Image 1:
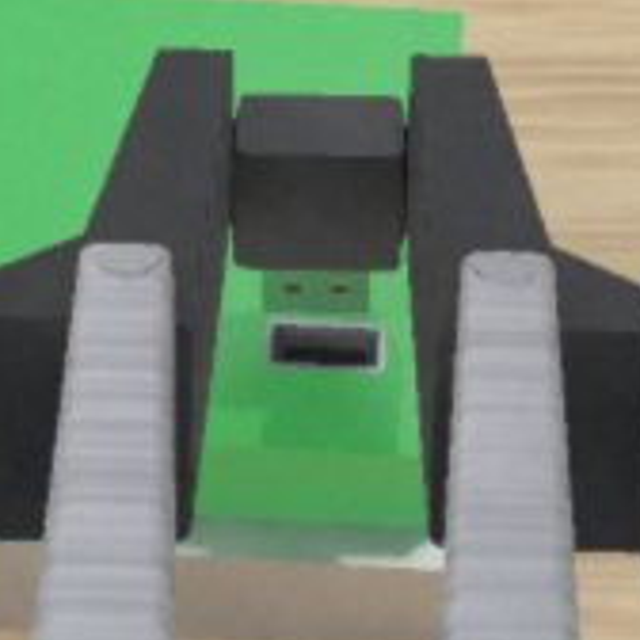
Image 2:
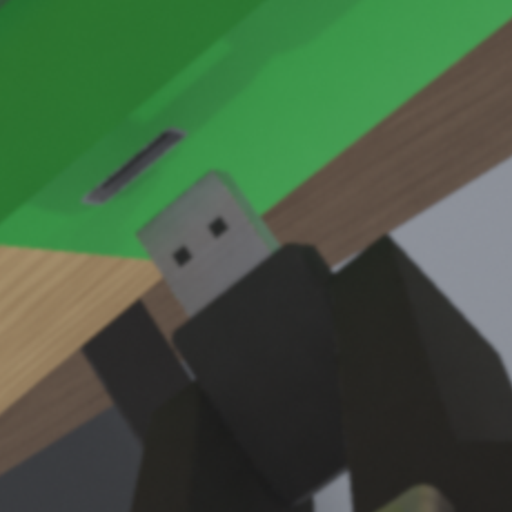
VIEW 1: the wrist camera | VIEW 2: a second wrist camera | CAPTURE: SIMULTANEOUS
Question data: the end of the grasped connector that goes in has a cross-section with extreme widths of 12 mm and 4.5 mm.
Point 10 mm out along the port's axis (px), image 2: (182, 238)

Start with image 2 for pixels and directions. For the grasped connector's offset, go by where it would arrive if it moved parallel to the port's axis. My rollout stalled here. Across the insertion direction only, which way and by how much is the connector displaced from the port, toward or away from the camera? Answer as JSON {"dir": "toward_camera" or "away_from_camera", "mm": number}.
{"dir": "away_from_camera", "mm": 3}

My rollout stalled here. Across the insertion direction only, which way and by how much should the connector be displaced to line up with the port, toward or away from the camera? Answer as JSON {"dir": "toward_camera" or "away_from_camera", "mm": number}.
{"dir": "toward_camera", "mm": 3}
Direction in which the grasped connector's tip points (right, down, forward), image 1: [-0.03, 0.64, 0.77]
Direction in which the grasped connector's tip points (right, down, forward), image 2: [-0.53, -0.78, 0.34]
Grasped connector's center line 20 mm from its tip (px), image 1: (318, 201)
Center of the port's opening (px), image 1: (325, 345)
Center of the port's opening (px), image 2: (134, 166)
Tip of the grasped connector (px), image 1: (316, 296)
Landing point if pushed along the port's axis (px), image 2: (154, 162)

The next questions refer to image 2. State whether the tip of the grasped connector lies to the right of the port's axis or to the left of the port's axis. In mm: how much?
2 mm right
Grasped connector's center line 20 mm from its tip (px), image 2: (280, 349)

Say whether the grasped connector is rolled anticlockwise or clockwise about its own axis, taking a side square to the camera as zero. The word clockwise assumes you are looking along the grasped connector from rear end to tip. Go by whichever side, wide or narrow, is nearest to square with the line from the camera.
Anticlockwise
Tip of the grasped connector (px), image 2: (180, 201)
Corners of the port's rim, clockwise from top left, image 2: (84, 198), (167, 129), (184, 135), (103, 202)
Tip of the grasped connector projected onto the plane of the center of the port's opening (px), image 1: (315, 320)
